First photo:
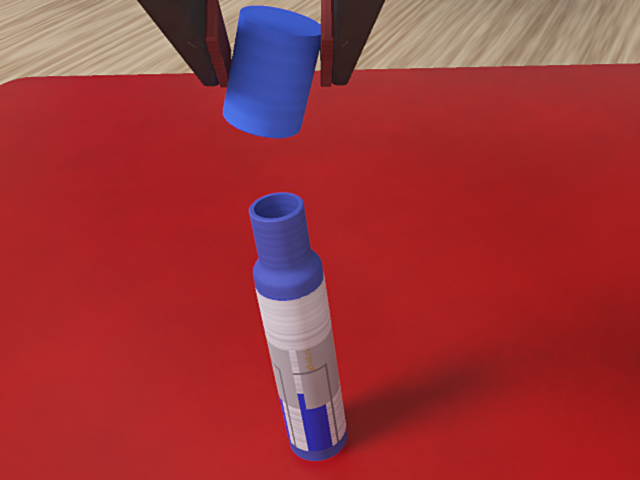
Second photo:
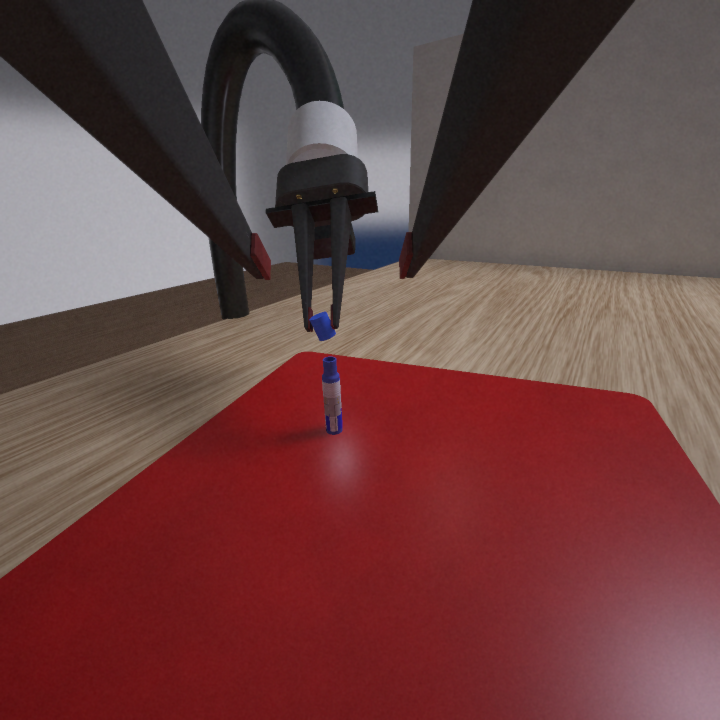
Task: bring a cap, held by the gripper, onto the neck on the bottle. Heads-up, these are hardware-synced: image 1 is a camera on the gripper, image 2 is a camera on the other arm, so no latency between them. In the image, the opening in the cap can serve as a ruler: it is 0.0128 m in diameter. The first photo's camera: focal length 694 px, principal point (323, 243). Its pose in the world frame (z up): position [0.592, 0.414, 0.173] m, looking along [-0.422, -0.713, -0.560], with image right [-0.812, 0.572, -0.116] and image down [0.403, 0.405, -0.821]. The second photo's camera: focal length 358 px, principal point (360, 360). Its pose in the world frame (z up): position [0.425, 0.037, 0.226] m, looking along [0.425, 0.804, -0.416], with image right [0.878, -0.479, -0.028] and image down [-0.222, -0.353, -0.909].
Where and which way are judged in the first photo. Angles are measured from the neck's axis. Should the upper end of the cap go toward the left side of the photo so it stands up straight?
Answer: Yes
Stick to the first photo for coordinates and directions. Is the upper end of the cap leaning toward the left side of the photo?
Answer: No
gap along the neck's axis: 20.2 mm
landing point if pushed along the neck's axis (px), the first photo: (277, 208)
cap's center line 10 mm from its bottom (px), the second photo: (322, 326)
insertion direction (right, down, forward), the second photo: [0.03, 0.91, 0.42]
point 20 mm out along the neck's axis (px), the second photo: (328, 337)
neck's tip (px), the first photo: (276, 206)
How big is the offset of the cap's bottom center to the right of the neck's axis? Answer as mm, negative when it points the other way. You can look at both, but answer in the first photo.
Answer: 0.3
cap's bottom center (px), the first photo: (262, 120)
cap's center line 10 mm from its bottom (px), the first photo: (272, 72)
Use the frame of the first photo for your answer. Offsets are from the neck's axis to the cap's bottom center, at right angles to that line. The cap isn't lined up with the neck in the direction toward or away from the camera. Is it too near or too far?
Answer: Too near
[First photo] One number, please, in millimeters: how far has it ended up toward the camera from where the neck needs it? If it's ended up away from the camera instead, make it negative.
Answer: +1.2 mm
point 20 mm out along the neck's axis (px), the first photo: (260, 119)
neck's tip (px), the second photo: (329, 359)
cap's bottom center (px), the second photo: (327, 336)
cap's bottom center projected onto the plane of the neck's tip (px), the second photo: (329, 358)
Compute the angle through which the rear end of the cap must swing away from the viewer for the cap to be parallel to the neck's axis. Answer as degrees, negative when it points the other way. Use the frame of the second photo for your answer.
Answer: -3.0
